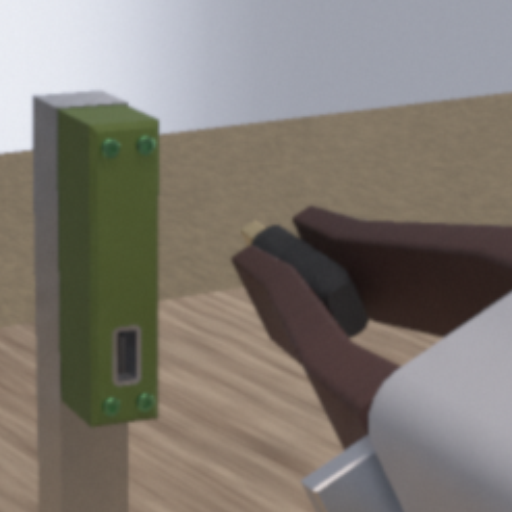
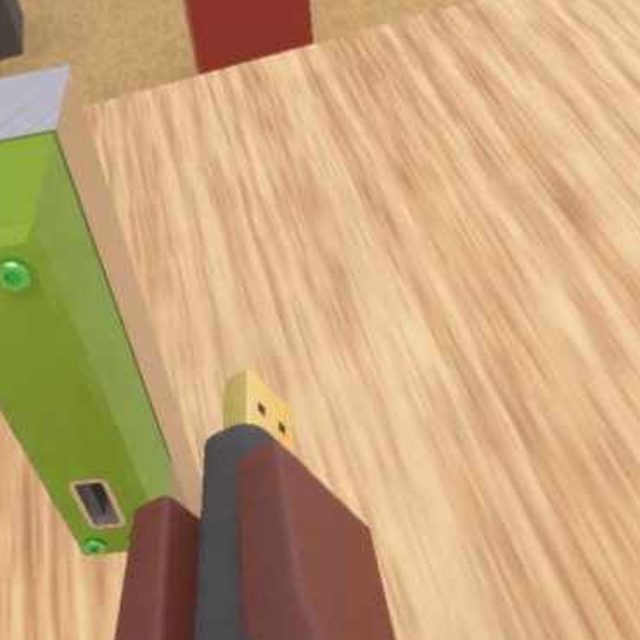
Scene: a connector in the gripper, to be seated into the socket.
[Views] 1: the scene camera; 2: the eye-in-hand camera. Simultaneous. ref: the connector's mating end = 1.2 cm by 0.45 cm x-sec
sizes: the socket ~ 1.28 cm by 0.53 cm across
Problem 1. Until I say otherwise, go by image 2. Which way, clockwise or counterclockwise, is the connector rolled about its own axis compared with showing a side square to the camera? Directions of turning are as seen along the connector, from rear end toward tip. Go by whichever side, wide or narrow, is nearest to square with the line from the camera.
counterclockwise
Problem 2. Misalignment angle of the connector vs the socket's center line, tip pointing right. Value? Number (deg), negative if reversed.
1
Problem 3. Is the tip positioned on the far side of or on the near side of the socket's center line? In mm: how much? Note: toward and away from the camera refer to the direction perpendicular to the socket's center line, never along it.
near side, 32.5 mm
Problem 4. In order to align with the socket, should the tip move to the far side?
yes
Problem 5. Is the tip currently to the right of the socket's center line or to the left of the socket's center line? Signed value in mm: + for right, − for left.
25.9
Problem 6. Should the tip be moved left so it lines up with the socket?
yes
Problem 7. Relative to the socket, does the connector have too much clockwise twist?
No.
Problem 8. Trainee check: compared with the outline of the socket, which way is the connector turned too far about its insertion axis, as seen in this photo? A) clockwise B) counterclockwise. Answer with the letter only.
B
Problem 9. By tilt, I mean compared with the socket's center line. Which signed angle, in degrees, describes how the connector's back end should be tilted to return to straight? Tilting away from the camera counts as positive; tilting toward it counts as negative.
-3°
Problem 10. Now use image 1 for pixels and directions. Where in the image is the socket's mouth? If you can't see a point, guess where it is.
[126, 355]
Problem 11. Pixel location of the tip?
[256, 244]
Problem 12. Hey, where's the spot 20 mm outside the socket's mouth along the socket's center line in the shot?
[158, 379]
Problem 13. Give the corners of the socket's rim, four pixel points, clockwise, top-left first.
[116, 331], [137, 329], [137, 379], [116, 382]
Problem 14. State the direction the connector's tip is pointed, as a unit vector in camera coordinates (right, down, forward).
[-0.32, -0.35, 0.88]
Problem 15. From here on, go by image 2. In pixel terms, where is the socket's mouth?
[98, 504]
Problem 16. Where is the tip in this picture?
[259, 395]
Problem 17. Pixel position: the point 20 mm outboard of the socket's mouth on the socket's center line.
[87, 598]
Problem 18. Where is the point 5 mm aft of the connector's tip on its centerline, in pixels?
[259, 420]
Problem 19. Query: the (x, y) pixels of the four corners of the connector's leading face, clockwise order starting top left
[223, 378], [248, 366], [293, 410], [269, 421]
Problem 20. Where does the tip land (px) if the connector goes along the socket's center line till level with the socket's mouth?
[259, 386]
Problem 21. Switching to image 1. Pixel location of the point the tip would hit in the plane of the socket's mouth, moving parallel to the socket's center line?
[253, 243]
